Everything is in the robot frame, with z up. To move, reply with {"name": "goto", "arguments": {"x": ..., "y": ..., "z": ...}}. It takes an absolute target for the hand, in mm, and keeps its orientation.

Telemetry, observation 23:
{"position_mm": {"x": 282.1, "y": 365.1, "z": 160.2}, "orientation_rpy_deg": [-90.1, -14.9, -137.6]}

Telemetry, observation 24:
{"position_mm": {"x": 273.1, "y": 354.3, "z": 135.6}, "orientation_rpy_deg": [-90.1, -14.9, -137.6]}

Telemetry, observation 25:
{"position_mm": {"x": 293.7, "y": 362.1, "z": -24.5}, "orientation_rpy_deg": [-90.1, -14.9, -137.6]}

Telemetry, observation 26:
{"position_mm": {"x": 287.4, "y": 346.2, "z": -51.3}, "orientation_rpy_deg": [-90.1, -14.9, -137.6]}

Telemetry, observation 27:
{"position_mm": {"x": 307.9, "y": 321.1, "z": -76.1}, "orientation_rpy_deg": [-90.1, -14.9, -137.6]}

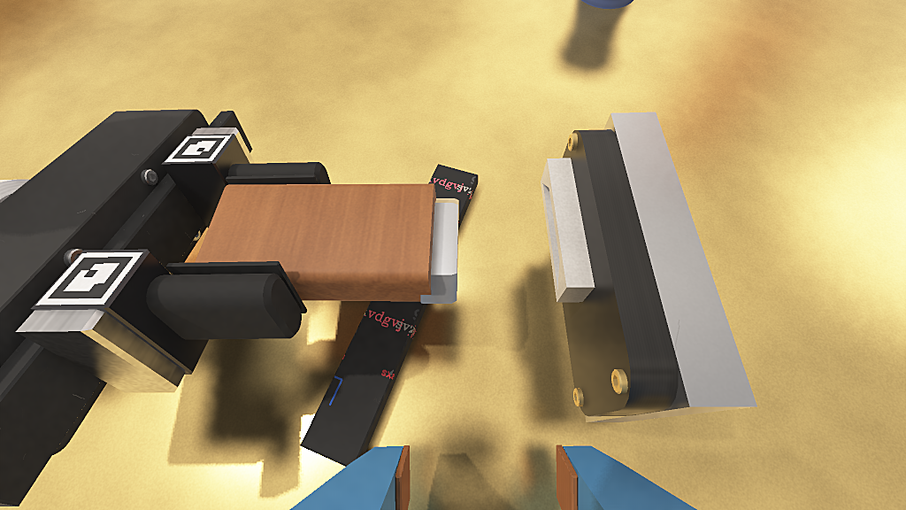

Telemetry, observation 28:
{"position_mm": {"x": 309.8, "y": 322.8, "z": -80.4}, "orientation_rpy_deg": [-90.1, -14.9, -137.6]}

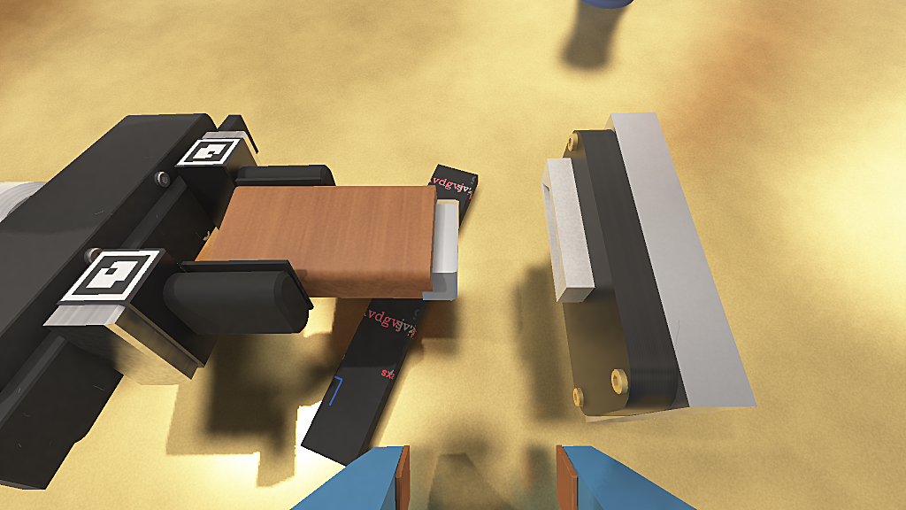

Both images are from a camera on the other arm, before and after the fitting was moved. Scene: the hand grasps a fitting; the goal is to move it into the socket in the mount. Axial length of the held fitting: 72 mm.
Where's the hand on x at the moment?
309.8

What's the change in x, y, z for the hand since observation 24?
{"x": 36.7, "y": -31.5, "z": -216.0}
